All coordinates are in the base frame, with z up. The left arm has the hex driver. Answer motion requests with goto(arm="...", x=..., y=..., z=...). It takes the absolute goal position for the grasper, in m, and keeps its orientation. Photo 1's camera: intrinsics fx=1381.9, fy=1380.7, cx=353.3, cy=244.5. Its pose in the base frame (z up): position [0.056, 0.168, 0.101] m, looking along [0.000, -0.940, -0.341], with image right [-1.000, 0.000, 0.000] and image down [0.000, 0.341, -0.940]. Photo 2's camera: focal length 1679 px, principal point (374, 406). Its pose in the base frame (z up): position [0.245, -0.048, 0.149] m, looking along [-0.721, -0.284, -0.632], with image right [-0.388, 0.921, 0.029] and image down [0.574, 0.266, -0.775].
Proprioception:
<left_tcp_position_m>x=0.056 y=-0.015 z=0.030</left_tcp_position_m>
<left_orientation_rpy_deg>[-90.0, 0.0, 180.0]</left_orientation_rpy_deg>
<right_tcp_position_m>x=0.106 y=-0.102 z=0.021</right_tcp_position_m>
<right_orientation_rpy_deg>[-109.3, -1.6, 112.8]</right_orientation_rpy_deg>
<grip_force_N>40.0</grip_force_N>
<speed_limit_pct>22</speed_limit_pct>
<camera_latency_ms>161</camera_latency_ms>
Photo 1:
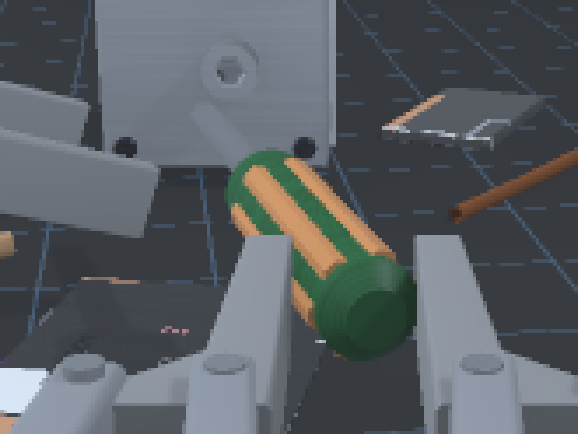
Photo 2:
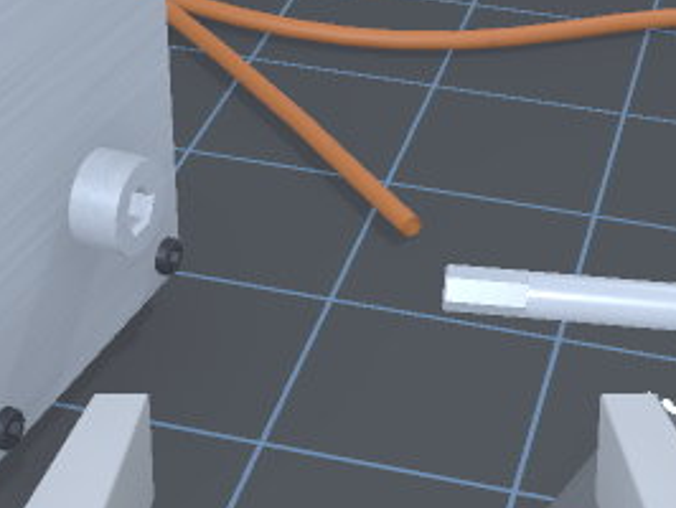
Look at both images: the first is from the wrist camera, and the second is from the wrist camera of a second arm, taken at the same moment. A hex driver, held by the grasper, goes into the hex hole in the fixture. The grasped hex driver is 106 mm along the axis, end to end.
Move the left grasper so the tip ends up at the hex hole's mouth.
goto(arm="left", x=0.054, y=-0.058, z=0.029)
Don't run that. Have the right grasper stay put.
goto(arm="right", x=0.106, y=-0.102, z=0.021)
